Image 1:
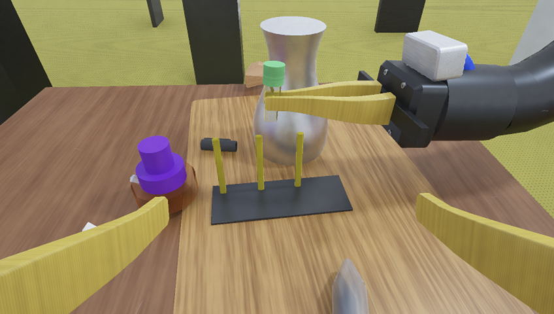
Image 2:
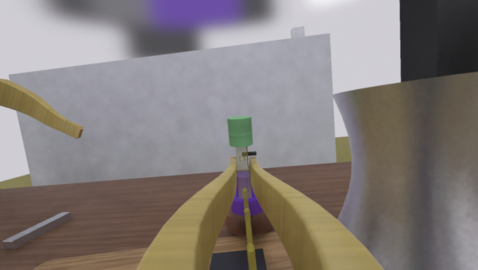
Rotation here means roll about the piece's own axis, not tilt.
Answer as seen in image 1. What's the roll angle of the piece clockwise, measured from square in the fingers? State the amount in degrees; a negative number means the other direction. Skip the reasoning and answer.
-0.7
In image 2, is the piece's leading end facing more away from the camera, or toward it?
Away
